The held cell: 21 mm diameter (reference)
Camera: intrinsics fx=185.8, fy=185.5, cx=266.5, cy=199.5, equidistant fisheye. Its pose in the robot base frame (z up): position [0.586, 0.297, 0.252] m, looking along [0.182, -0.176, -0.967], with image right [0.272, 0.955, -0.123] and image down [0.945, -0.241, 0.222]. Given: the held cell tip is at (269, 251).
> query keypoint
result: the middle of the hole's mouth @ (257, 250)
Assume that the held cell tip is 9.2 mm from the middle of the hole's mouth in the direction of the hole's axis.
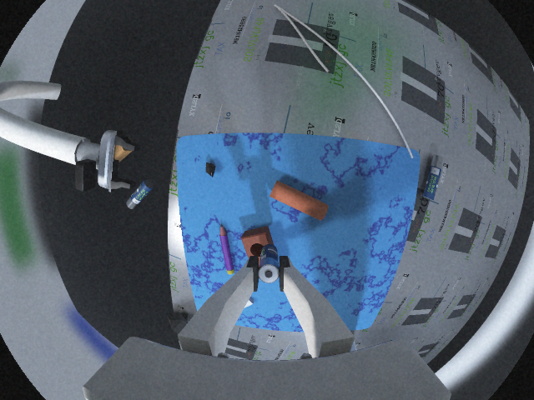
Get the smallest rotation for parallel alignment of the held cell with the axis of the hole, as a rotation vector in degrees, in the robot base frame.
[8, 8, 0]
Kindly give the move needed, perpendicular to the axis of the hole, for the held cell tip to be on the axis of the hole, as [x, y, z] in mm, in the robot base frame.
[-0.5, -17.8, 0.0]
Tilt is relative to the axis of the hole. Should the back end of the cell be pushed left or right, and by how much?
Left, 3°
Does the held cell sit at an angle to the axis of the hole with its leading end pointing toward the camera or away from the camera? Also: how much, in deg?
away, 11°
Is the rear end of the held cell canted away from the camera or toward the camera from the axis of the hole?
toward
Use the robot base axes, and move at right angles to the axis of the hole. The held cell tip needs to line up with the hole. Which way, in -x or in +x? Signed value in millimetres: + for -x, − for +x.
0
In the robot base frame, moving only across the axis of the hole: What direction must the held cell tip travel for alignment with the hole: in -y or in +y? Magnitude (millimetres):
-y, 18 mm
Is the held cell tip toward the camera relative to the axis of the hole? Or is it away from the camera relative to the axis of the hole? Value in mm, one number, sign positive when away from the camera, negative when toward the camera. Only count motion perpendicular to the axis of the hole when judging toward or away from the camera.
-9
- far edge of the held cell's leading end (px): (267, 258)
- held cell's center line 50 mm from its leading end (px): (268, 266)
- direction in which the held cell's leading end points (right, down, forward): [0.02, -0.05, 1.00]
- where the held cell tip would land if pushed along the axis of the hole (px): (270, 248)
